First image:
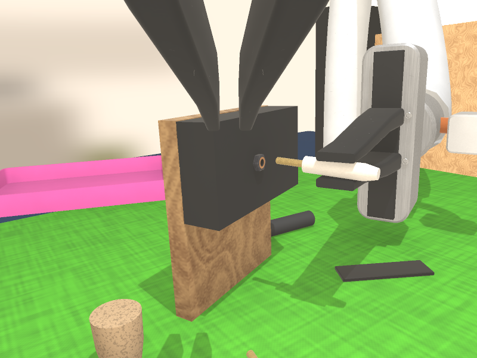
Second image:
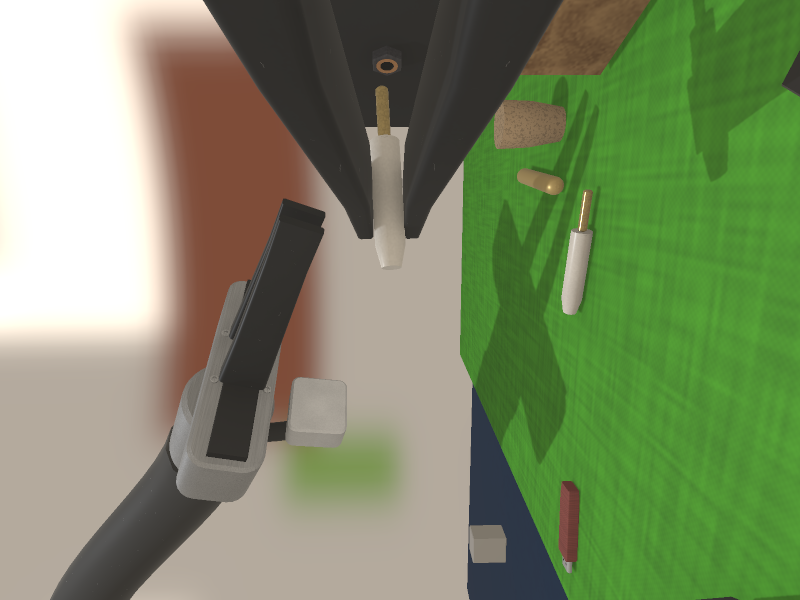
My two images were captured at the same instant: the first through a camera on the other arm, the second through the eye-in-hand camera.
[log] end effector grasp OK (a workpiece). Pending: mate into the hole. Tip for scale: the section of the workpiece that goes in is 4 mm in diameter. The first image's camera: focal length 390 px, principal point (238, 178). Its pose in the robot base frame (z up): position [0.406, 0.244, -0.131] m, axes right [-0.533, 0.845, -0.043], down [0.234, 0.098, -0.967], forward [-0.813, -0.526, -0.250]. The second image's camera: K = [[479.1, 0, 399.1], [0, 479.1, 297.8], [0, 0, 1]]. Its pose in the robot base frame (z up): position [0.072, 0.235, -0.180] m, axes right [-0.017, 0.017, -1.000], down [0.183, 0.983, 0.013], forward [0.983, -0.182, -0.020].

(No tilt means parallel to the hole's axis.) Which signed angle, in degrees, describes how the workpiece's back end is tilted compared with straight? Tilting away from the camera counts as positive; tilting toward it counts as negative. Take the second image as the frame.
+2°

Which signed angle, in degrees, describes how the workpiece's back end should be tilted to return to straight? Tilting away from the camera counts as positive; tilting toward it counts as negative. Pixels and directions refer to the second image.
-2°

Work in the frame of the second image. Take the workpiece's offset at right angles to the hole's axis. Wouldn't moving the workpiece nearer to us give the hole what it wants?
No

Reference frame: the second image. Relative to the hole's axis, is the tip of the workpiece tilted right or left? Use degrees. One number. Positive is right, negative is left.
-2

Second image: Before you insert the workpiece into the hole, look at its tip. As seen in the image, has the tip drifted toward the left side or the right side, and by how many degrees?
The left side, 2 degrees

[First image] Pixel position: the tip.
(276, 160)

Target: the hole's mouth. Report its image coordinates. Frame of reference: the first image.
(262, 162)

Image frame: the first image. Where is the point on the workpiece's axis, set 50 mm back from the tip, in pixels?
(362, 172)

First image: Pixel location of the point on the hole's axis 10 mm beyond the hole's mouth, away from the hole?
(277, 164)

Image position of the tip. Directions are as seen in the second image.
(381, 88)

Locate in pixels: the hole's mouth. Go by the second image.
(387, 66)

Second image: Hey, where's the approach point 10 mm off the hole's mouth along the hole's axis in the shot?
(387, 94)

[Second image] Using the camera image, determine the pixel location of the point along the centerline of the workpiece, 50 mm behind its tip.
(390, 242)

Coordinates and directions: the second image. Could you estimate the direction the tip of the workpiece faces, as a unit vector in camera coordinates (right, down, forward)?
[-0.06, -0.99, 0.15]

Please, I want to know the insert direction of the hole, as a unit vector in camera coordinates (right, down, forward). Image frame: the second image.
[-0.02, -0.98, 0.18]

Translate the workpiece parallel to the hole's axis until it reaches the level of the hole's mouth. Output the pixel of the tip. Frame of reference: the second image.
(381, 63)

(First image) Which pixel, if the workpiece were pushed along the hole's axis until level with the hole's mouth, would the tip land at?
(263, 159)

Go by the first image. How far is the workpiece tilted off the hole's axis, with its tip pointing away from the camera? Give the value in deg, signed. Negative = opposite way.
1

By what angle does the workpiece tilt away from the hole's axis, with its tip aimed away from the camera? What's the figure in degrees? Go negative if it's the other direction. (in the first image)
1
